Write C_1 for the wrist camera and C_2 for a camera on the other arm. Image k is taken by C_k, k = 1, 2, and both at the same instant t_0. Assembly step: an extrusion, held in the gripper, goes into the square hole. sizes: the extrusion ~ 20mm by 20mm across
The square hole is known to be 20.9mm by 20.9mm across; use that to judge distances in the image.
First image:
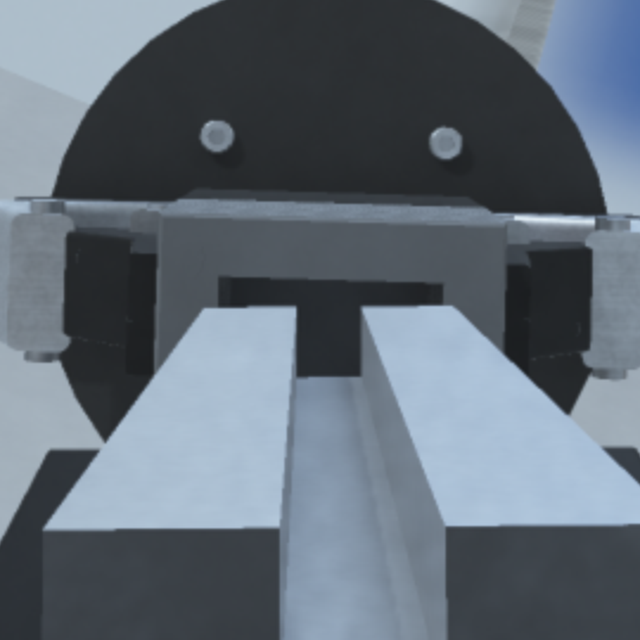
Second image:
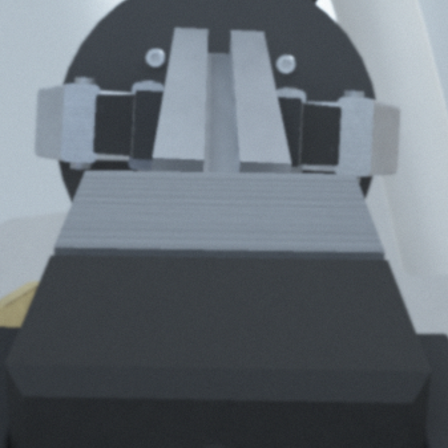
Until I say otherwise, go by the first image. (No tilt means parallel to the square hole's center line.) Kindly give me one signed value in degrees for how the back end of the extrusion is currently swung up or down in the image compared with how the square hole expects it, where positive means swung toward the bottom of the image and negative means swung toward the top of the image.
-2°
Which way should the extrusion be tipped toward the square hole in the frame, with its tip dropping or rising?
rising
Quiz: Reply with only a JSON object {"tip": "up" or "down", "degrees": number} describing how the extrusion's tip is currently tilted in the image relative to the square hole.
{"tip": "down", "degrees": 2}
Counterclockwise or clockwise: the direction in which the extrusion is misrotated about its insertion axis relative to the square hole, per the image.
counterclockwise
